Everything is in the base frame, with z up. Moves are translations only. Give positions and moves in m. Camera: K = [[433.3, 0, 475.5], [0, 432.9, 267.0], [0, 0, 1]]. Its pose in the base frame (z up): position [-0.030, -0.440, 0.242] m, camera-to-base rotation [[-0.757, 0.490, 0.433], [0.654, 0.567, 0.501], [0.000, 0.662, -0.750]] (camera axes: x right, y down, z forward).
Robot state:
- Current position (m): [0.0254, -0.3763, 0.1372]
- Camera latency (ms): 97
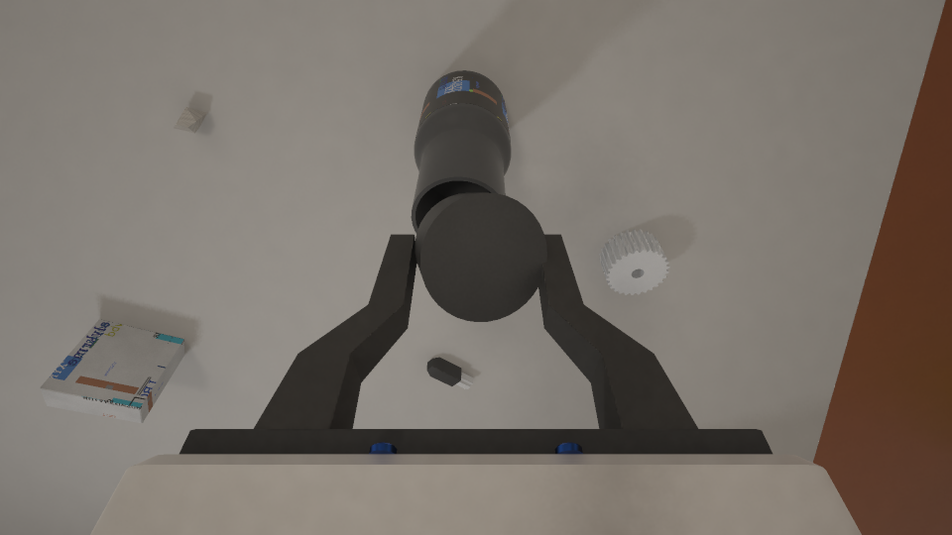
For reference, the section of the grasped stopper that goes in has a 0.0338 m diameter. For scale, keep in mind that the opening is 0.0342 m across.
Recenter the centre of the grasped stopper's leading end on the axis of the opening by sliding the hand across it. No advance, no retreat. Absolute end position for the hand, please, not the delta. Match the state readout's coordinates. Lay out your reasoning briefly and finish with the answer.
Now at [0.0254, -0.3763, 0.1372]
Move by [0.0007, 0.0026, 0.0000]
x: 0.0254 + 0.0007 = 0.0261
y: -0.3763 + 0.0026 = -0.3737
z: 0.1372 + 0.0000 = 0.1372
Answer: [0.0261, -0.3737, 0.1372]
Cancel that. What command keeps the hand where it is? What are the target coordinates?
[0.0254, -0.3763, 0.1372]
